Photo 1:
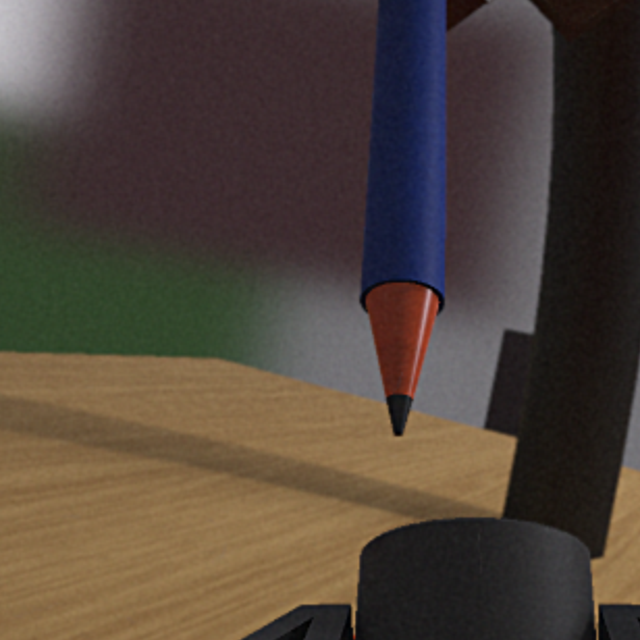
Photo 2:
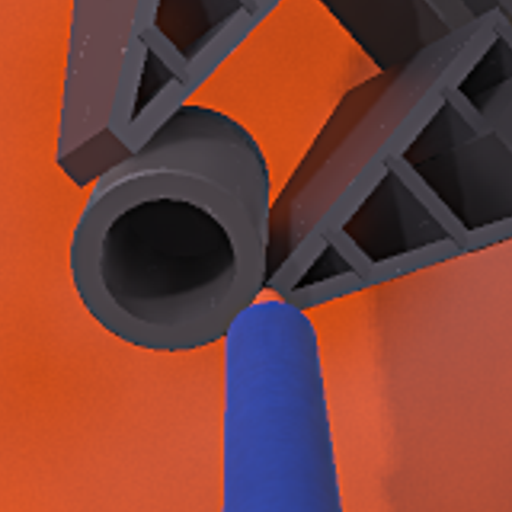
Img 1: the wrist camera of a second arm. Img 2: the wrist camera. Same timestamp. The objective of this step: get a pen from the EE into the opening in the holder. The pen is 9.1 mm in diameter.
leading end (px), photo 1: (398, 435)
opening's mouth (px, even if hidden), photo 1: (475, 555)
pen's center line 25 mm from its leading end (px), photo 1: (404, 227)
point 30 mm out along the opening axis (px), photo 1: (475, 308)
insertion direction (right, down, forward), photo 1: [0.00, 0.84, -0.54]
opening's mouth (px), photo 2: (167, 263)
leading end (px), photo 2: (267, 288)
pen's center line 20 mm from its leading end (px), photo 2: (272, 363)
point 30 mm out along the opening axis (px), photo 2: (138, 376)
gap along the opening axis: 9 mm
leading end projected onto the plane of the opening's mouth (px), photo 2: (269, 259)
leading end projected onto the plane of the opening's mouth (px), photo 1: (393, 524)
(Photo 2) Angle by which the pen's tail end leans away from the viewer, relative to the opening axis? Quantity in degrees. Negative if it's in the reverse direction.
-1.3
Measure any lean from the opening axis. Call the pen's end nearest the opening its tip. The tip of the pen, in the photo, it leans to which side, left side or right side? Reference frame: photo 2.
left
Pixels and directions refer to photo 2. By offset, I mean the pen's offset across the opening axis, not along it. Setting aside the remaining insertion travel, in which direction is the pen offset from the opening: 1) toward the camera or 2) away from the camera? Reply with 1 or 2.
1
